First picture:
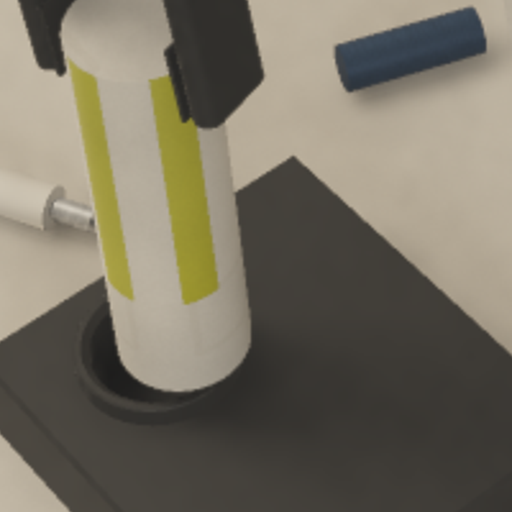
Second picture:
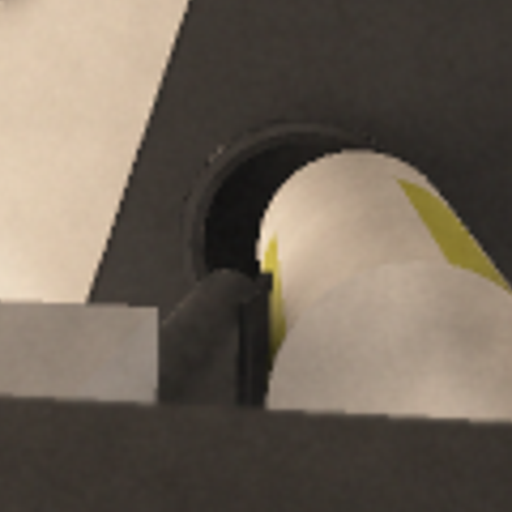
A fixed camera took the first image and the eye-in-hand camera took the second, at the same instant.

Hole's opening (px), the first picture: (157, 341)
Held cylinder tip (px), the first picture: (184, 336)
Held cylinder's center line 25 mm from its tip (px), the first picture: (172, 256)
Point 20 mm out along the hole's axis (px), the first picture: (147, 278)
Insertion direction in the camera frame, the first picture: [0.00, 0.72, 0.70]
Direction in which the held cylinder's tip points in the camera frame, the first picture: [0.00, 0.72, 0.70]
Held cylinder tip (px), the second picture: (357, 249)
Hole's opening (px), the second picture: (303, 244)
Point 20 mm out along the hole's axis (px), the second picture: (308, 269)
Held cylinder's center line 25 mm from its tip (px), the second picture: (369, 282)
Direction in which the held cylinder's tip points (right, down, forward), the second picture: [-0.09, -0.21, 0.97]
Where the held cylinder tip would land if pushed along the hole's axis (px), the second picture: (355, 243)
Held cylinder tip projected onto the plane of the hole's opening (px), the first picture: (187, 353)
